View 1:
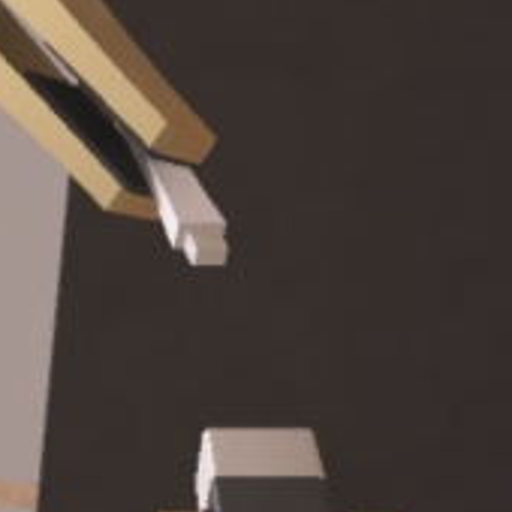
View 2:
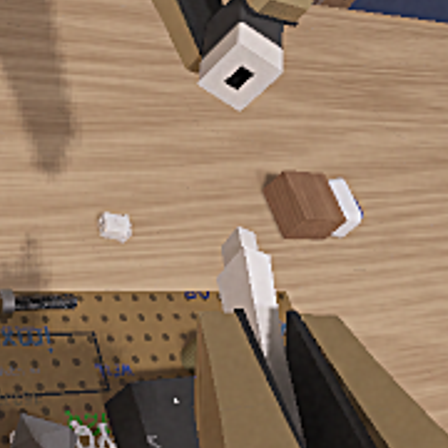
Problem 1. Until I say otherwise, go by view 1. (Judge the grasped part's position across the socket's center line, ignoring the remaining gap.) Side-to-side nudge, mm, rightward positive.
1.0 mm

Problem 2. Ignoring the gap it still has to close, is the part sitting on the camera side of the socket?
No

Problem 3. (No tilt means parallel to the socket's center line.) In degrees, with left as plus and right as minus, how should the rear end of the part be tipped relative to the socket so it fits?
-10.6°

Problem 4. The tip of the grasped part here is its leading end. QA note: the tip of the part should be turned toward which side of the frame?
Left

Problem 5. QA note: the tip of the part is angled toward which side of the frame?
Right

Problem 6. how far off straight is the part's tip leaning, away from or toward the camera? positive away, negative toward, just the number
-3.3°

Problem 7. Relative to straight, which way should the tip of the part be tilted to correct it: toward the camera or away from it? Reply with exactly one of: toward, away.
away
